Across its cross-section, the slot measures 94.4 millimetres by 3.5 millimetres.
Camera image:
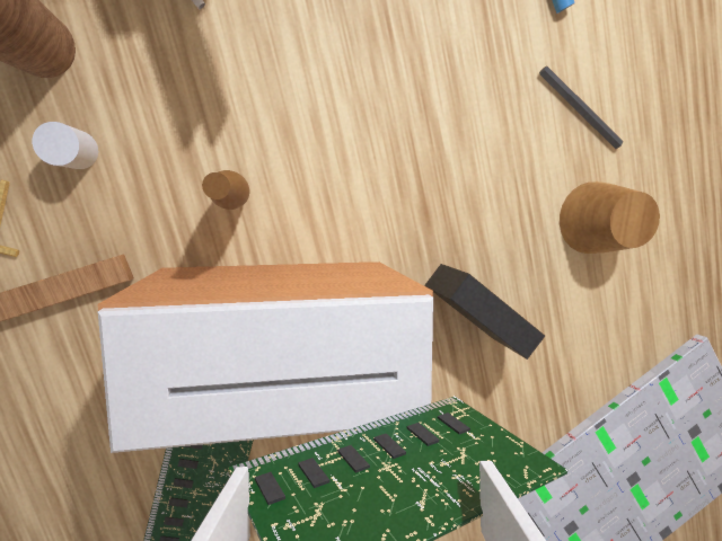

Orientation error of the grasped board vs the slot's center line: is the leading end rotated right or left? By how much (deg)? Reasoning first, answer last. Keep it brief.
Leading end at [356, 428]
50 mm back along its center line: [447, 519]
If it were straight, that would be at [389, 519]
The difference has a component of 58.5 px right
At about 3.74 px/mm, that's 58.5 / 3.74 = 15.6 mm
Its tail end leans asin(15.6 / 50) = 18° that way, so its leading end points left
Final answer: Left, 18°
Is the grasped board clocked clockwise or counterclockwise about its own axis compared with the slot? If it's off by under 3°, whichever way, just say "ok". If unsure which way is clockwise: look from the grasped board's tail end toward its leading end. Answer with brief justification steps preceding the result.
Across its leading end, its midline runs from [235, 466] to [449, 398]
Matched to the slot, that would run from [235, 464] to [449, 400]
So it's rolled about 1° counterclockwise
Final answer: ok
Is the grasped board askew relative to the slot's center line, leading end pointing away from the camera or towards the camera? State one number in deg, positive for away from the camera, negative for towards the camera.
-9
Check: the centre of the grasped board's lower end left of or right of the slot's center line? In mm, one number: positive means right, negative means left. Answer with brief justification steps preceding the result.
Leading end at [356, 428], slot at [287, 384]
Gap along the axis ≈ 31.5 mm
Pushed straight in, it lands at [343, 394]
Its miss has a component of 52.3 px right
Scale that way ≈ 2.39 px/mm
Offset = 52.3 / 2.39 = 21.9 mm
Final answer: 21.9
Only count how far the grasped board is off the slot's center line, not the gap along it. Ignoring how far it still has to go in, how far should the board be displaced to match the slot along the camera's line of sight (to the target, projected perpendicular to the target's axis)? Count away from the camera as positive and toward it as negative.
-10.6 mm
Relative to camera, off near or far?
Far
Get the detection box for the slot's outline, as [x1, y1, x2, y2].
[169, 372, 395, 397]
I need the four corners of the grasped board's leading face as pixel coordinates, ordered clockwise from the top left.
[235, 464], [449, 397], [449, 400], [235, 469]
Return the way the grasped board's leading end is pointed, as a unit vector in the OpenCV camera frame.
[-0.50, -0.22, 0.84]
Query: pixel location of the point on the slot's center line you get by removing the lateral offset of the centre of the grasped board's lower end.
[290, 418]
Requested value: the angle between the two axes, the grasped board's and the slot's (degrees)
20°
